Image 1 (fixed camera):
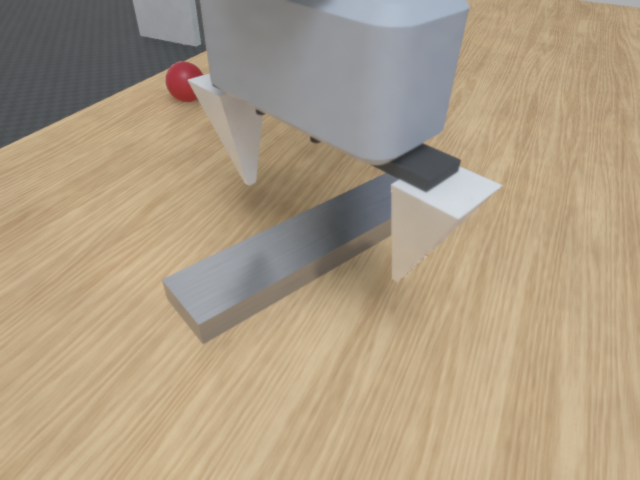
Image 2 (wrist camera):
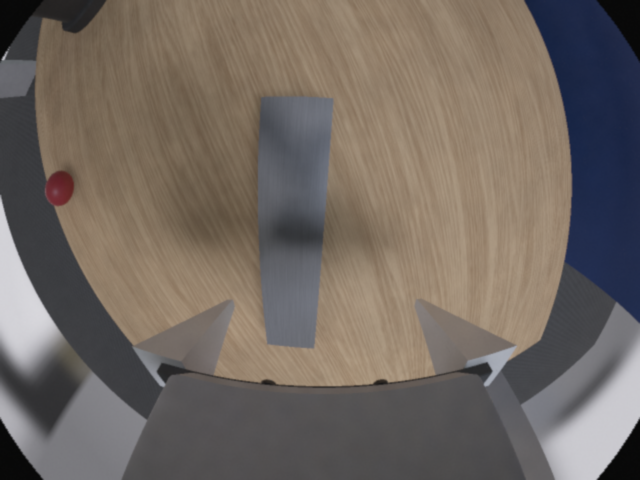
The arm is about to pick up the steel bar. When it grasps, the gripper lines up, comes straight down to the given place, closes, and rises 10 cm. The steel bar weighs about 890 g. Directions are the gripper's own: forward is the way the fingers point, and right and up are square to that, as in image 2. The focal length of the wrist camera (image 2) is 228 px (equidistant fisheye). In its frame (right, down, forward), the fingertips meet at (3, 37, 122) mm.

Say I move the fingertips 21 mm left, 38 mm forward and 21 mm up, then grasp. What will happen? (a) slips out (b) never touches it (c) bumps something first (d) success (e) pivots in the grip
d

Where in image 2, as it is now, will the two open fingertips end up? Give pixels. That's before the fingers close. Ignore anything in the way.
(219, 243) and (372, 243)

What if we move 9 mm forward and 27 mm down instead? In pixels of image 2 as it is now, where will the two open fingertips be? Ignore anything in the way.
(246, 325) and (402, 325)

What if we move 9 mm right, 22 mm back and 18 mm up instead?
(228, 302) and (452, 298)
